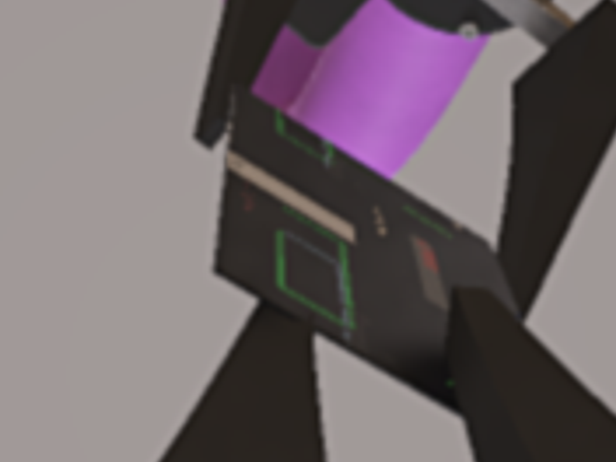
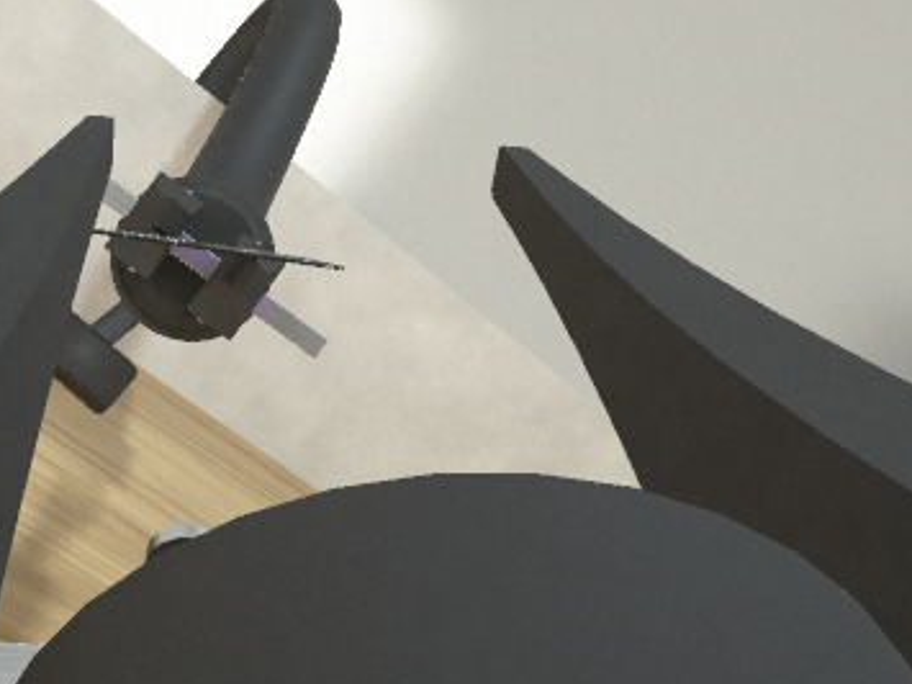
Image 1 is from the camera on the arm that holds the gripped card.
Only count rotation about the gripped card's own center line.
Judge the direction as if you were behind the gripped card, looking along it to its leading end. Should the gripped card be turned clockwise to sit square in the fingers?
No

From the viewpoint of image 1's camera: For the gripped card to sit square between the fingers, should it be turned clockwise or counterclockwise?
Counterclockwise
